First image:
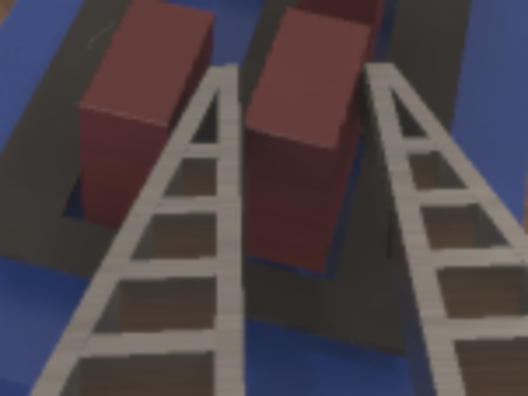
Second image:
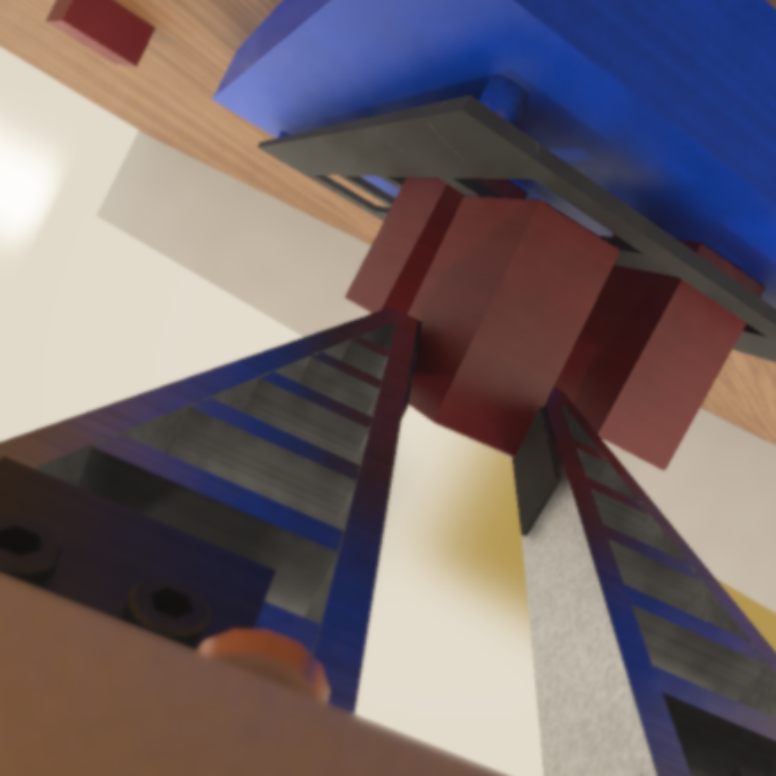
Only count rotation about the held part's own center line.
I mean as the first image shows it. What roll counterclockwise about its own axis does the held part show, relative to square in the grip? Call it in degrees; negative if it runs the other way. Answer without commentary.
-18

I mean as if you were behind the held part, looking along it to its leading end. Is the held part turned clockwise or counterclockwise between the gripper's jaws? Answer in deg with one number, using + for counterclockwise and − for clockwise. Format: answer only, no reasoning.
-18

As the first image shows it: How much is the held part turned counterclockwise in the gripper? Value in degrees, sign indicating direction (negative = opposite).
-18

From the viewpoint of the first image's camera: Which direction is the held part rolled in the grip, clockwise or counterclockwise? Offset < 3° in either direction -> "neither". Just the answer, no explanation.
Clockwise
